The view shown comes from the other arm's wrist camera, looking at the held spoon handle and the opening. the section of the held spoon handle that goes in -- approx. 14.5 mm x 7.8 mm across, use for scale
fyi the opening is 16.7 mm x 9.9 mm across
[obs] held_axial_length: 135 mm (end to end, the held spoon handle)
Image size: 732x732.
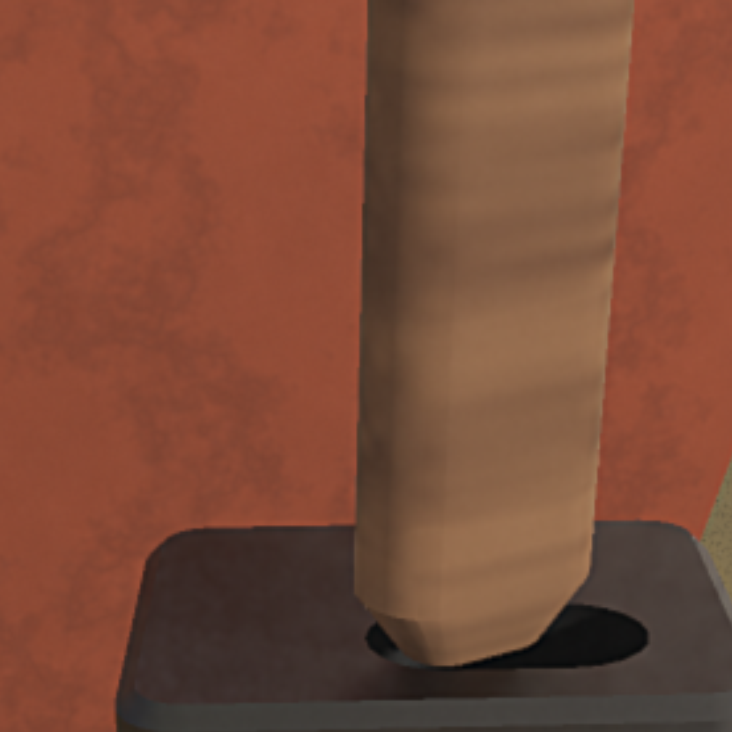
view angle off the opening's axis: 68°
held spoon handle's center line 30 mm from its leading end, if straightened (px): (471,113)
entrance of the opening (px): (507,635)
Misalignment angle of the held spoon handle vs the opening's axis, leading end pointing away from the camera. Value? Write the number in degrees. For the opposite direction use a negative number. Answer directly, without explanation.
5
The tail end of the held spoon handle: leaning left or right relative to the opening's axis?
right
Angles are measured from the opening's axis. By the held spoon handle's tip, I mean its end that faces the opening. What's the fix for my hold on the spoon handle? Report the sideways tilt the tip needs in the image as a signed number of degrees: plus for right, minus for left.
3°
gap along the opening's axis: 0.4 mm
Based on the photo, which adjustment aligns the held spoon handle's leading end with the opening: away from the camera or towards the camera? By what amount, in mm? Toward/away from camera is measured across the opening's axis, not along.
away, 1.5 mm
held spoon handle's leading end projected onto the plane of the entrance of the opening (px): (469,645)
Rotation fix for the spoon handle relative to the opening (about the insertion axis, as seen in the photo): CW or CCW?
CW
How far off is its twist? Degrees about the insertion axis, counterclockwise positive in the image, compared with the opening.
+30
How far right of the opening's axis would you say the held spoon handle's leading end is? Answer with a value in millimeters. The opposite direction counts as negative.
-2.2
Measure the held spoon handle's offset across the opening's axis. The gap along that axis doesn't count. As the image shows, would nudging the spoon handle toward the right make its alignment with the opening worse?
No
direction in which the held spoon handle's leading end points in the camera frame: [-0.04, 0.89, 0.46]
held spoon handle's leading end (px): (469,638)
